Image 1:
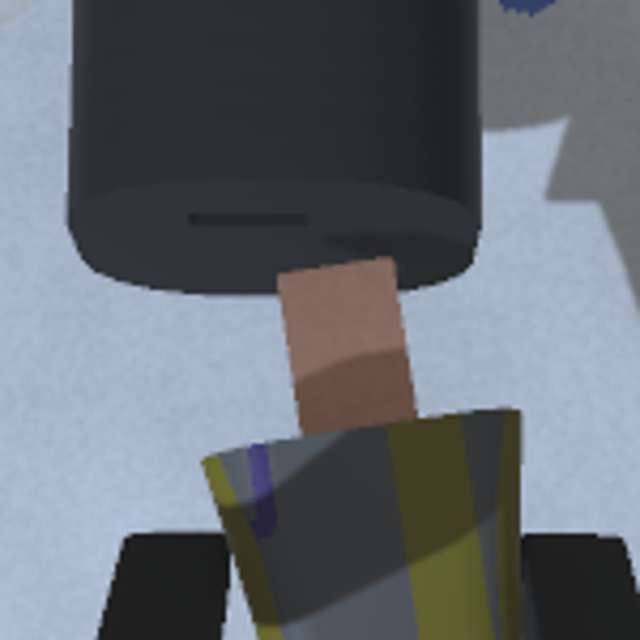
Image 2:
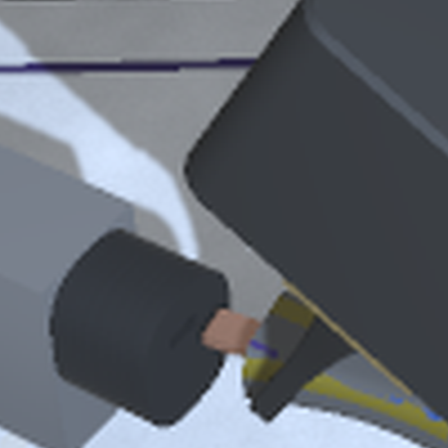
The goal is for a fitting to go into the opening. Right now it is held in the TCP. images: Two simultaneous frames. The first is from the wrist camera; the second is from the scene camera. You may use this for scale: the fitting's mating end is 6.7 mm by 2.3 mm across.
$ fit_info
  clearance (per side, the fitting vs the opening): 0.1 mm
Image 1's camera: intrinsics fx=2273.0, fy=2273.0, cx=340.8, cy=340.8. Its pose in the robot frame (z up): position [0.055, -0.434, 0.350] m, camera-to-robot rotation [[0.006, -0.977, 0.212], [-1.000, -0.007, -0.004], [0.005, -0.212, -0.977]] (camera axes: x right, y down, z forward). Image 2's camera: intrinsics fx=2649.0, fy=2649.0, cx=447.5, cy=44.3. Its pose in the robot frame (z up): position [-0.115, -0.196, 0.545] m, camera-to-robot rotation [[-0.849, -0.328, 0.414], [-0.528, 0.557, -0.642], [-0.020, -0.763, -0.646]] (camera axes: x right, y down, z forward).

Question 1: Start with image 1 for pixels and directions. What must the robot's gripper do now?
Tilt the fitting's tail end 9° to the left and 3° nearer to the camera, pivoting on its tip. Shift the fitting 4.9 mm to the left and 1.5 mm nearer to the camera. Then slide it straight in.
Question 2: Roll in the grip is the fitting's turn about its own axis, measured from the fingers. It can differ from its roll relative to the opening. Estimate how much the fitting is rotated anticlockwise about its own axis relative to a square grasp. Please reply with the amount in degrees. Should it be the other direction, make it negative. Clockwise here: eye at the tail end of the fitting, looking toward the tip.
0
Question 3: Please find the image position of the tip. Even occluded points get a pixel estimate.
(334, 269)
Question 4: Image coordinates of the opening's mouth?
(249, 219)
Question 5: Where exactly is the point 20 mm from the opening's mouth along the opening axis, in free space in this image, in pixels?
(243, 569)
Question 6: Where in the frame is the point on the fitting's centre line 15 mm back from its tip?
(374, 526)
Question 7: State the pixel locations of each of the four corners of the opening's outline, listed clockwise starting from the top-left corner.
(186, 213), (309, 214), (310, 226), (189, 225)
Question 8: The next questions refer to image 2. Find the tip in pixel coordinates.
(212, 326)
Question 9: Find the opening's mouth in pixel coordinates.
(182, 332)
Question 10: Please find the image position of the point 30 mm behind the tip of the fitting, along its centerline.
(375, 381)
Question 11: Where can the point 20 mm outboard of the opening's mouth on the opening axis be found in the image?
(281, 377)
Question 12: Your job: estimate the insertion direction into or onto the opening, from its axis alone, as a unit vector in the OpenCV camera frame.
[-0.85, -0.33, 0.41]
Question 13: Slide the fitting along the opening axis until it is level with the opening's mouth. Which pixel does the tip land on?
(200, 320)
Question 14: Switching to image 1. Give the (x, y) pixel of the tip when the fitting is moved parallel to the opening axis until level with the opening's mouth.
(334, 227)
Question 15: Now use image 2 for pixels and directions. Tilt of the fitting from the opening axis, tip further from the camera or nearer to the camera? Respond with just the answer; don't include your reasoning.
nearer
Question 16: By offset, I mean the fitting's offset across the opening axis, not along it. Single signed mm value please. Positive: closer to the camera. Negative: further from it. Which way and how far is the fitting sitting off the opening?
-4.2
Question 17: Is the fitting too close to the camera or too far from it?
Too far
